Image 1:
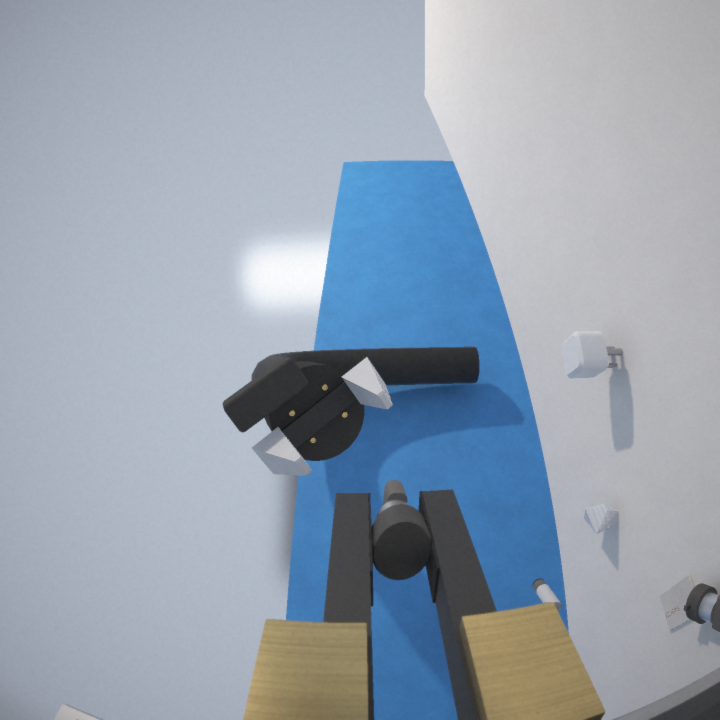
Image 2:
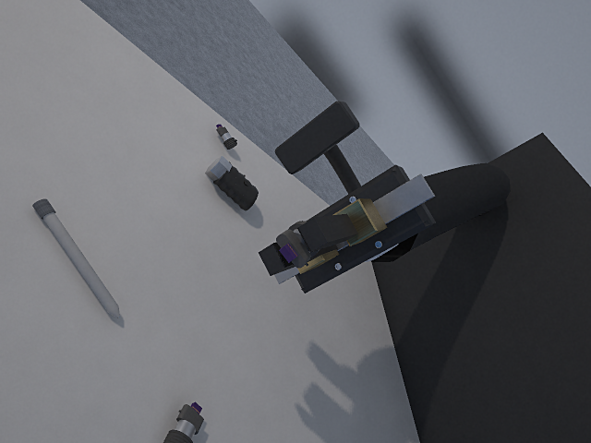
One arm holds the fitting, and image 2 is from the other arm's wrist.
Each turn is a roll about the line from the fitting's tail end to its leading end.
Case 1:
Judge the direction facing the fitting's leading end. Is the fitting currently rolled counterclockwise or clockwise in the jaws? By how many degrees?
Counterclockwise, 6°
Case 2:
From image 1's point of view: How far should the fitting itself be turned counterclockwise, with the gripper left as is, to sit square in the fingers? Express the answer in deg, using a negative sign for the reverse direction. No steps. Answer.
6
